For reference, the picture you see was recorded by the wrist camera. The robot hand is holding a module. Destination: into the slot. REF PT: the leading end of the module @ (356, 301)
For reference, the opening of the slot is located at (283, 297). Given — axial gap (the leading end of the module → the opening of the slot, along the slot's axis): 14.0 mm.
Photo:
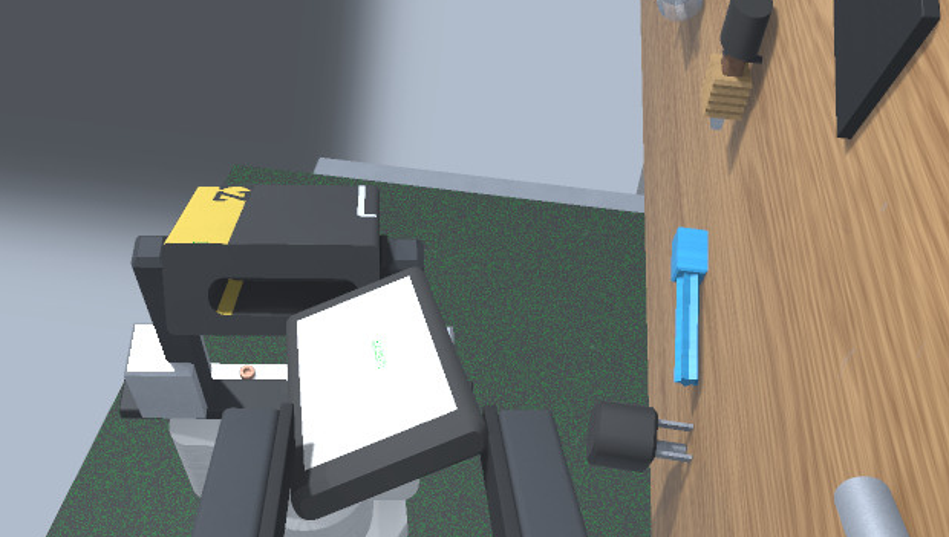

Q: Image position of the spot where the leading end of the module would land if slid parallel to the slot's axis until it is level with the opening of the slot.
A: (357, 275)
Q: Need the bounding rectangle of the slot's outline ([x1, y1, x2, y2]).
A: [208, 277, 359, 316]
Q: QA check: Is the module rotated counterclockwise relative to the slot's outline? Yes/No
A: Yes
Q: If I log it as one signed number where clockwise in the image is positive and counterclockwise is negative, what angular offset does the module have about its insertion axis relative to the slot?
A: -22°
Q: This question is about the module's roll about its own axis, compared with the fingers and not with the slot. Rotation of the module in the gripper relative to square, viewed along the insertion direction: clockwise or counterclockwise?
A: Counterclockwise
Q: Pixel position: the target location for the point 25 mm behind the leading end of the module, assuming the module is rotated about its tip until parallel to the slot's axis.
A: (353, 359)
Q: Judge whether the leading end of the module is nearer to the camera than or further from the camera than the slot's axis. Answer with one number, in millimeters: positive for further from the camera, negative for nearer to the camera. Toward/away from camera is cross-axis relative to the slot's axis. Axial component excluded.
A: -7.9
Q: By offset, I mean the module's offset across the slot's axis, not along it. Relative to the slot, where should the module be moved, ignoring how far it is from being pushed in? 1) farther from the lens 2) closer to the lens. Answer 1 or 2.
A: 1
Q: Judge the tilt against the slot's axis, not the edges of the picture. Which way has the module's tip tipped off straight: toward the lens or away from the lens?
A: Away from the lens, by 2°.
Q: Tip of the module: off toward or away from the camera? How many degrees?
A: Away, 2°
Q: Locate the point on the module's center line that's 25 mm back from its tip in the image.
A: (367, 356)
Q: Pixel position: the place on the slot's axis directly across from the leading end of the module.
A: (277, 324)
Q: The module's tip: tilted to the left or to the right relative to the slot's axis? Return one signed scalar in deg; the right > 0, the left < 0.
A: -6
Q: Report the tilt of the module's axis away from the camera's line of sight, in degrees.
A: 24°
